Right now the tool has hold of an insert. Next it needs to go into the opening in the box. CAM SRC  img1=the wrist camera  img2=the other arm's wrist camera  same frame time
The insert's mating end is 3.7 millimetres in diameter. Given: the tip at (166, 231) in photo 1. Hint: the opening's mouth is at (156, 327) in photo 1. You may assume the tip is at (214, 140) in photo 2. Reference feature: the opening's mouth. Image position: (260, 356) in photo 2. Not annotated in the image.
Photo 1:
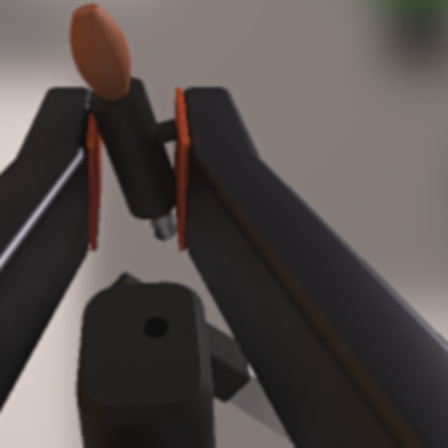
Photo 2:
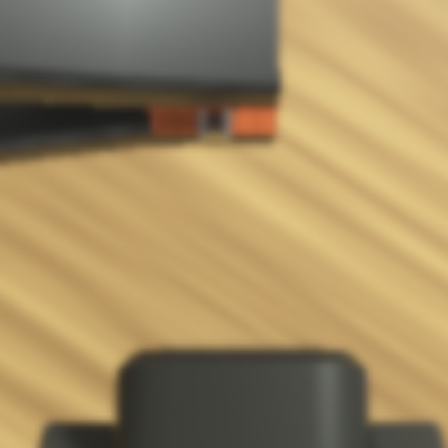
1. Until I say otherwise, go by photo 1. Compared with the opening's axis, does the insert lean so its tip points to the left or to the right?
right

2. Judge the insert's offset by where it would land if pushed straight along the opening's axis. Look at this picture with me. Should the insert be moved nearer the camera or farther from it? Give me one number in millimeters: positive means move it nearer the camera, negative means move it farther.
-5.0 mm

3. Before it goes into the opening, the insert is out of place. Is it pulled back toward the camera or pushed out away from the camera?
Pulled back

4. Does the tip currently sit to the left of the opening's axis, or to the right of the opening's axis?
right

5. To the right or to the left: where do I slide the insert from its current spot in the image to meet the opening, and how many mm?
To the left, 2.7 mm
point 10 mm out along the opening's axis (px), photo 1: (151, 277)
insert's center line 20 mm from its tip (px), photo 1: (123, 114)
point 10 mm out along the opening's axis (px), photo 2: (259, 261)
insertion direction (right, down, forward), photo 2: [0.00, 0.94, -0.35]
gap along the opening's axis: 22.7 mm
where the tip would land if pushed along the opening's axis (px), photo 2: (213, 352)
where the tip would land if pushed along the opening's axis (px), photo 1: (175, 352)

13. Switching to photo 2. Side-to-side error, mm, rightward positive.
-4.9 mm

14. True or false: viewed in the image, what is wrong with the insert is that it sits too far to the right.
False
